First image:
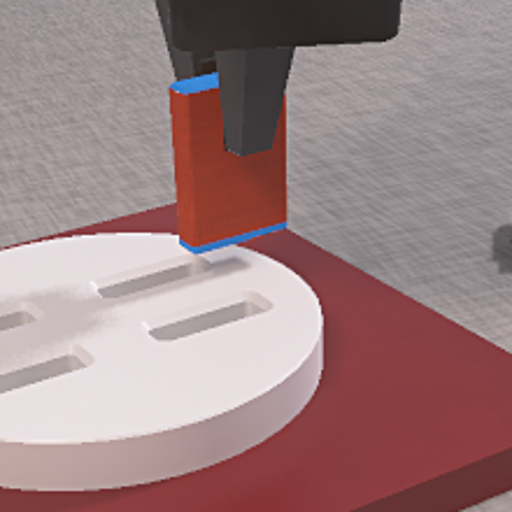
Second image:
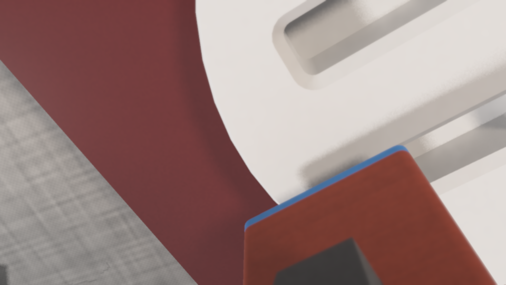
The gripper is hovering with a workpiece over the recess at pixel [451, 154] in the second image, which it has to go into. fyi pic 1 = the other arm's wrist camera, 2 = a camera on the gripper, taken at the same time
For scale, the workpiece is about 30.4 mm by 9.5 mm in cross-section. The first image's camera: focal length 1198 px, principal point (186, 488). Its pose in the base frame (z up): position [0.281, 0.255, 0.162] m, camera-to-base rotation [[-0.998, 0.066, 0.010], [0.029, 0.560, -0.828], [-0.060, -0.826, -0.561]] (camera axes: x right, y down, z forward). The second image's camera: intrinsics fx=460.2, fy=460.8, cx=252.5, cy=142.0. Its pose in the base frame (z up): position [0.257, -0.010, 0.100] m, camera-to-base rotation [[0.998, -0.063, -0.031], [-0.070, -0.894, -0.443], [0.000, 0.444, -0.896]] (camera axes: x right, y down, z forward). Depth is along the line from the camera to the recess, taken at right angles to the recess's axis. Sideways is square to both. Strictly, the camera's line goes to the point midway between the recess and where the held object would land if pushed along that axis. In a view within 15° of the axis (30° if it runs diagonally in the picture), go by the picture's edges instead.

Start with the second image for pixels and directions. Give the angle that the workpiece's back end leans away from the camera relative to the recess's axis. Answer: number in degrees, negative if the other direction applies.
0
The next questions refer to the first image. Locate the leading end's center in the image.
(233, 237)
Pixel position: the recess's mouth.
(151, 275)
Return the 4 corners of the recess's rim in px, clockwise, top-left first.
(93, 283), (191, 255), (209, 267), (109, 296)
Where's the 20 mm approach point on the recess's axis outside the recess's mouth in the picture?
(146, 205)
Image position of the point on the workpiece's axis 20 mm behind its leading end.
(231, 166)
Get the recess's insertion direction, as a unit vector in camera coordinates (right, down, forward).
[0.06, 0.83, 0.56]
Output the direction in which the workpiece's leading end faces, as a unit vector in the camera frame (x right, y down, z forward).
[0.06, 0.82, 0.57]
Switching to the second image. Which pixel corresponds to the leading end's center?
(330, 202)
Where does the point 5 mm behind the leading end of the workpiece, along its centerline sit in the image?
(335, 219)
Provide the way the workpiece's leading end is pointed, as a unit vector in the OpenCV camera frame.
[0.00, -0.44, 0.90]
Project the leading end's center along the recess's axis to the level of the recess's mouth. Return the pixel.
(324, 178)
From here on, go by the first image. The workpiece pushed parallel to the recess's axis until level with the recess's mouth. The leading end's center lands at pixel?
(234, 264)
